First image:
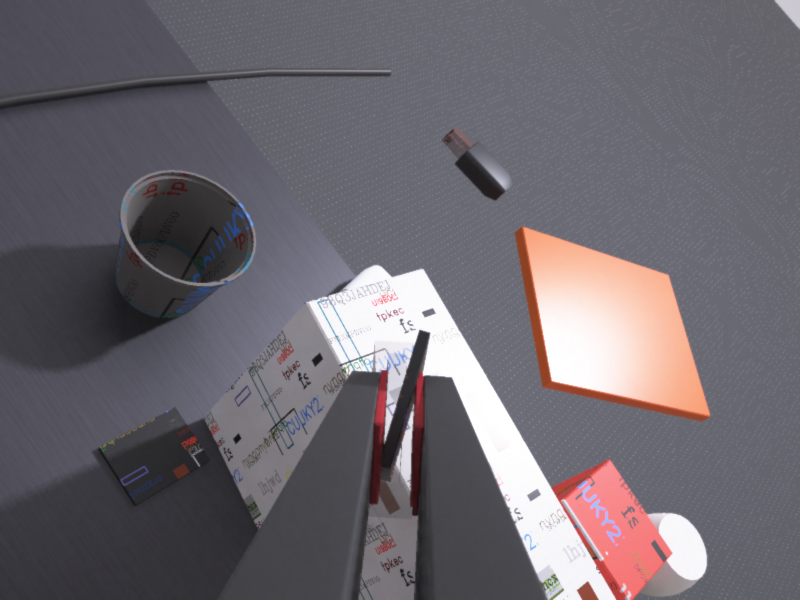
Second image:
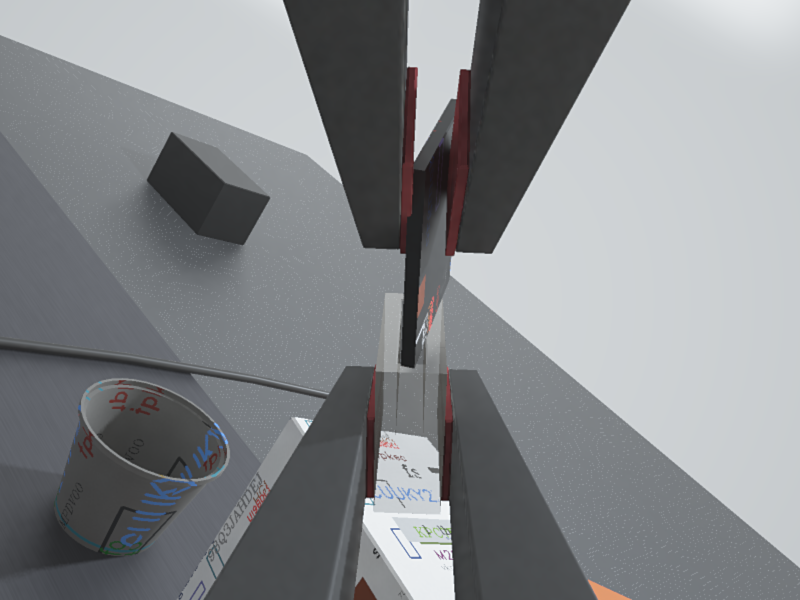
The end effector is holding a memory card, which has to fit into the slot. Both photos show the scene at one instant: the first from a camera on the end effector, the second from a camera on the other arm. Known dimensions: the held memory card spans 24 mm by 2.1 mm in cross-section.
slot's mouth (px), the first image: (393, 408)
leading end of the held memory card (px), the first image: (402, 423)
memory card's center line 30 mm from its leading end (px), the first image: (404, 399)
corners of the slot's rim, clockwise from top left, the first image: (387, 353), (406, 354), (399, 468), (378, 467)
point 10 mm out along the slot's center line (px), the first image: (393, 388)
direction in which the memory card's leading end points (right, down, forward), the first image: [-0.01, 0.29, 0.96]
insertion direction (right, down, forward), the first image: [-0.01, 0.52, 0.85]
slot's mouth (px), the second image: (412, 328)
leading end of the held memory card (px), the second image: (426, 320)
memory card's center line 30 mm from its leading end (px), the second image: (438, 145)
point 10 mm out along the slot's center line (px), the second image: (414, 271)
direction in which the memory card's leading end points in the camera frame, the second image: [-0.03, 0.81, 0.59]
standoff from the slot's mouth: 4 mm
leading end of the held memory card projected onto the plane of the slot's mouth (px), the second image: (426, 341)
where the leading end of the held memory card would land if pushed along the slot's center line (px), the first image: (402, 430)

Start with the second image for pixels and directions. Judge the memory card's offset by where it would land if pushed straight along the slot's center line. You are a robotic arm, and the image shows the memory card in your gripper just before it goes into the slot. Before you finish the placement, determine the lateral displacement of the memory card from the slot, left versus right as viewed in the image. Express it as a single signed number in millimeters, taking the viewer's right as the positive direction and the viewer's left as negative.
+2 mm

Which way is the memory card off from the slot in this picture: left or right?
right

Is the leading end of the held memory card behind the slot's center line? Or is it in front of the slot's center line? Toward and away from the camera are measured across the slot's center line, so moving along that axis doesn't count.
in front

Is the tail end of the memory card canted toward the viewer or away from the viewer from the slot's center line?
toward

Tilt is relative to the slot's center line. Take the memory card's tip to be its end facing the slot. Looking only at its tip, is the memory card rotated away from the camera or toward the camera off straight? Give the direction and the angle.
Away from the camera, 15°

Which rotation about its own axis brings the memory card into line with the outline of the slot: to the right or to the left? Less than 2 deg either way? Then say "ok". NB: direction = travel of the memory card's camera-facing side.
right

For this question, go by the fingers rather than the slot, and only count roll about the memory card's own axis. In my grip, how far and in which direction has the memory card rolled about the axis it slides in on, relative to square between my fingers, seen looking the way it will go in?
13° clockwise

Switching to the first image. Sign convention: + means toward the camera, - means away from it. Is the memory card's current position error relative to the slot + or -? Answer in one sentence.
The error is +.
